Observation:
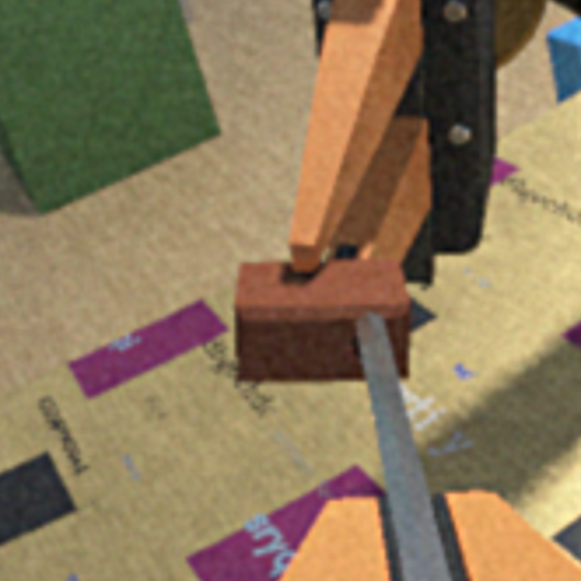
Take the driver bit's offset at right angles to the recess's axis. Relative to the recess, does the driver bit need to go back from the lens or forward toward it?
Back from the lens, 4.1 mm.
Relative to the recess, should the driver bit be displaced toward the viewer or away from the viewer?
Away from the viewer
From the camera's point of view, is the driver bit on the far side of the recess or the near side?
The near side
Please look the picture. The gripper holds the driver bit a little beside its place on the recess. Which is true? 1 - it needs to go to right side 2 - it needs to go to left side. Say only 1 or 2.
2
